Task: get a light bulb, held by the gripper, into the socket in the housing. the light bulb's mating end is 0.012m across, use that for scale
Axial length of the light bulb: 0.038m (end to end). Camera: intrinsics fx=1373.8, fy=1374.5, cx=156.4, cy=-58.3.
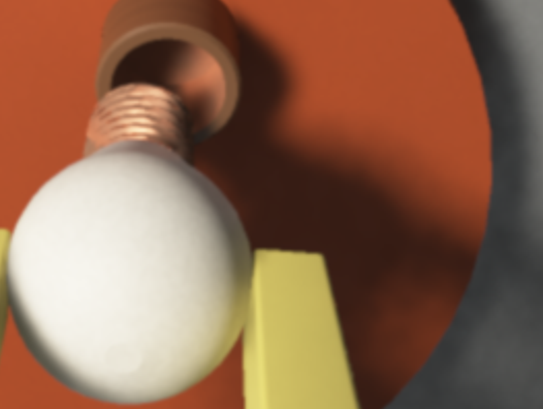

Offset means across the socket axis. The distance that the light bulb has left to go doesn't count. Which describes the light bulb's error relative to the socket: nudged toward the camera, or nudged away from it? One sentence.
It's nudged away from the camera.
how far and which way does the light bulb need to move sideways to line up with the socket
2.7 mm right
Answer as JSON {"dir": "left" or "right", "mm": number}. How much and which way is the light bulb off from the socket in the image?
{"dir": "left", "mm": 2.7}
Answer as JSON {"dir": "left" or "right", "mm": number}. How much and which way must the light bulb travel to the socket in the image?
{"dir": "right", "mm": 2.7}
